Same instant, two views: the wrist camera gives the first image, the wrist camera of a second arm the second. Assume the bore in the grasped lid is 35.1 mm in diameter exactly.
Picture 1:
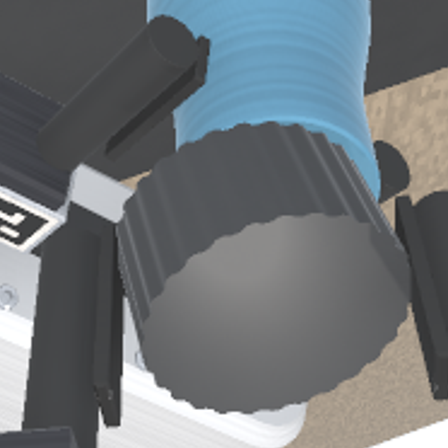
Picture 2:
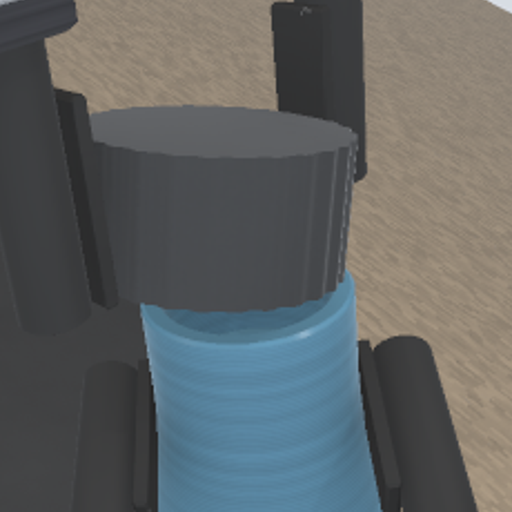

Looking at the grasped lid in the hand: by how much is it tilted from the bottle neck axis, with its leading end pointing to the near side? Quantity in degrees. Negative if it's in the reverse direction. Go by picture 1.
-1

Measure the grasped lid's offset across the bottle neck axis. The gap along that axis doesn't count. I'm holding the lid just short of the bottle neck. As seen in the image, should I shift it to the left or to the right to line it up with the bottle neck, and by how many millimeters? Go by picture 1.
To the right, 6.4 mm

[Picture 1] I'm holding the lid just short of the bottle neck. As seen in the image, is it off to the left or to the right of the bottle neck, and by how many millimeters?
To the left, 6.4 mm

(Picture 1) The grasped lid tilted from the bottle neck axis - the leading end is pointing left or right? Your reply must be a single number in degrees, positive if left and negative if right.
13
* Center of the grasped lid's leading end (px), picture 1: (240, 224)
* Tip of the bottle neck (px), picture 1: (278, 196)
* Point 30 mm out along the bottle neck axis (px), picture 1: (295, 345)
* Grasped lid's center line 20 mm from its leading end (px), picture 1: (279, 319)
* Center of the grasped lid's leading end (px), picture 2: (206, 263)
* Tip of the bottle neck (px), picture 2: (245, 288)
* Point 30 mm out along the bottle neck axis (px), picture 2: (226, 102)
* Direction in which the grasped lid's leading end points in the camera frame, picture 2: [-0.03, 0.95, 0.32]
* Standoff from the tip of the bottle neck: 6.7 mm
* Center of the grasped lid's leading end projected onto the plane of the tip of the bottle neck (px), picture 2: (211, 302)
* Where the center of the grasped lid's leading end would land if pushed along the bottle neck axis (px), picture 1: (238, 195)

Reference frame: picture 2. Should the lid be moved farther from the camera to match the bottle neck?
Yes
